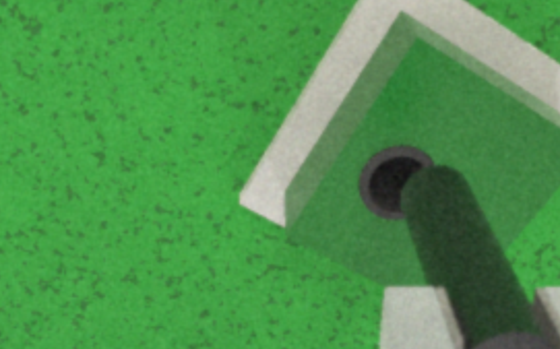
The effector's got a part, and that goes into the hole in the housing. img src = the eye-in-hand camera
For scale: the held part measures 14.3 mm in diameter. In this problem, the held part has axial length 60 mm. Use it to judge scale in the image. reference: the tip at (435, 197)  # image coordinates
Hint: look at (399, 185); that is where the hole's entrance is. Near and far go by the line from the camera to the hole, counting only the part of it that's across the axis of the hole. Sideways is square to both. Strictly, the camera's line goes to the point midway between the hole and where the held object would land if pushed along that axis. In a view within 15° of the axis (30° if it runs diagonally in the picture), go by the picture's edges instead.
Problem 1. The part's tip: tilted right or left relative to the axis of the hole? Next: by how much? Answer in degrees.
0°

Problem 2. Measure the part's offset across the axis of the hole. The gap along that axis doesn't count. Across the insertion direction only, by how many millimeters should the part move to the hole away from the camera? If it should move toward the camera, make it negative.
+7.9 mm

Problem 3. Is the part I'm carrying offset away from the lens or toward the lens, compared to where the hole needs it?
It's offset toward the lens.
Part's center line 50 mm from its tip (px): (492, 333)
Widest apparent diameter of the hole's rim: 62 px
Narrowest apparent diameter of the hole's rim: 55 px
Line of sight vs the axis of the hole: 25°
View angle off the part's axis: 27°
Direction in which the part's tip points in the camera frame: [0.00, -0.55, 0.84]
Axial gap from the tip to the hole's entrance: 28.4 mm
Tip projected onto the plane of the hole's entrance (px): (414, 146)
